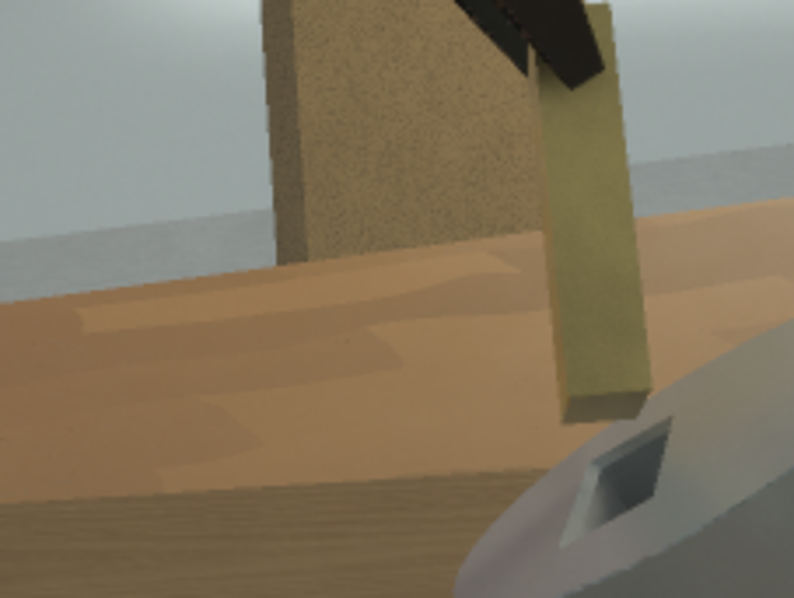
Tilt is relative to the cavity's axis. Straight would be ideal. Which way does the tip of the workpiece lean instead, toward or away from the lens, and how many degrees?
Toward the lens, 19°
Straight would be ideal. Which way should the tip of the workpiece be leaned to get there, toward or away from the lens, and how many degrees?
Away from the lens, 19°
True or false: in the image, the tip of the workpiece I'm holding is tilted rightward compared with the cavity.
False
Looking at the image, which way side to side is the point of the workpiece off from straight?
Left
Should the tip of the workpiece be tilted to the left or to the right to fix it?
The tip should be tilted to the right.
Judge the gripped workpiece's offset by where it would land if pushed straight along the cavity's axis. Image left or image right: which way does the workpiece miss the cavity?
Image right
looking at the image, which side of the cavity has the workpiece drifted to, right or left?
right
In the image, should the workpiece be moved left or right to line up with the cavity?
Left
